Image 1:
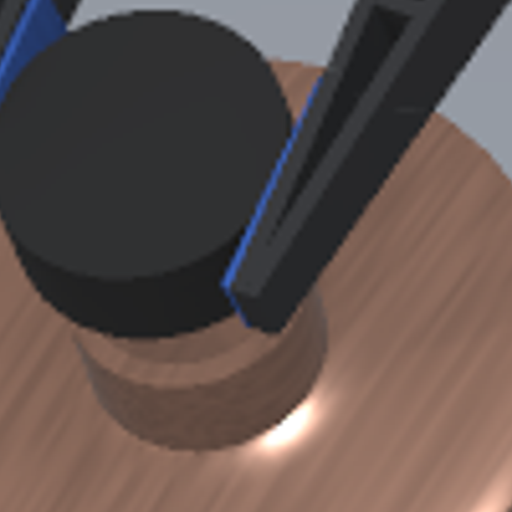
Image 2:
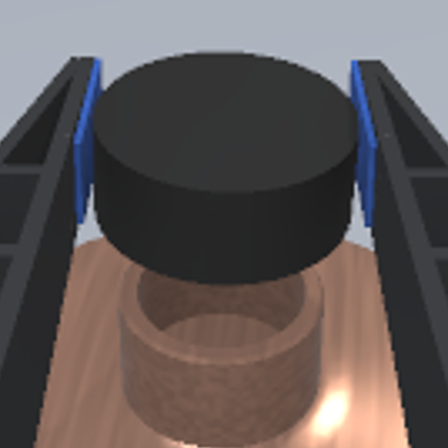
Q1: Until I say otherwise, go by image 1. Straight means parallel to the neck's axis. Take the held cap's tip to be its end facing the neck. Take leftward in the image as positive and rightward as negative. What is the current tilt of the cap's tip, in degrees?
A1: -2.1°

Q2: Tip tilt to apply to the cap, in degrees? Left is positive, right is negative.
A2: +2.1°

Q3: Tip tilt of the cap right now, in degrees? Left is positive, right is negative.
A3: -2.1°
